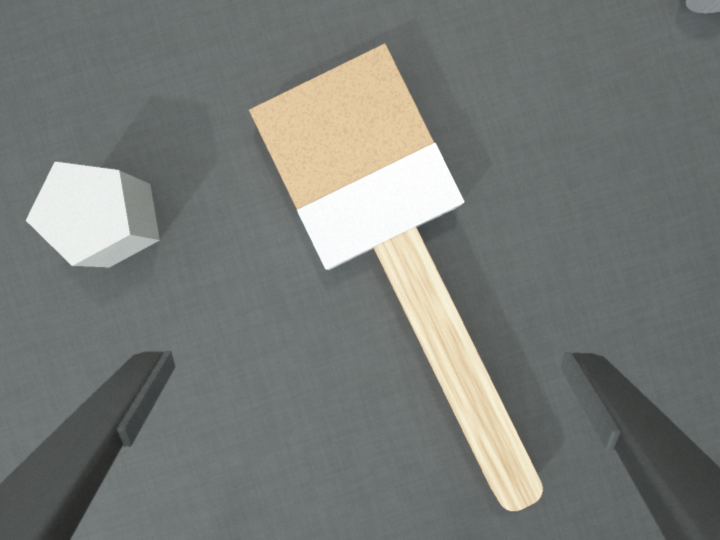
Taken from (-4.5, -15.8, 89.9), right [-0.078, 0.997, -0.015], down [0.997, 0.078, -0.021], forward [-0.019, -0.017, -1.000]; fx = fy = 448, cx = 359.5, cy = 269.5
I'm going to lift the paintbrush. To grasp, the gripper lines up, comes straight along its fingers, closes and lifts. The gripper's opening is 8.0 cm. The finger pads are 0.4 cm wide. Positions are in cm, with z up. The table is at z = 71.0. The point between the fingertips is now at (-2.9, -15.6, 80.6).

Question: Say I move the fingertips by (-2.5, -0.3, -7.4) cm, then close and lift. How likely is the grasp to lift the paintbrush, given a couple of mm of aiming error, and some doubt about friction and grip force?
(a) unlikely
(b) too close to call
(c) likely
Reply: a

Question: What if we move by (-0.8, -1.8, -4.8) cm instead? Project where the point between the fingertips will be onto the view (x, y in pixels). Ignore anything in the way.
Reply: (312, 301)

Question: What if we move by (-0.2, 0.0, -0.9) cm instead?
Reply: (367, 343)

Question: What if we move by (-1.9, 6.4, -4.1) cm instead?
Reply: (585, 286)
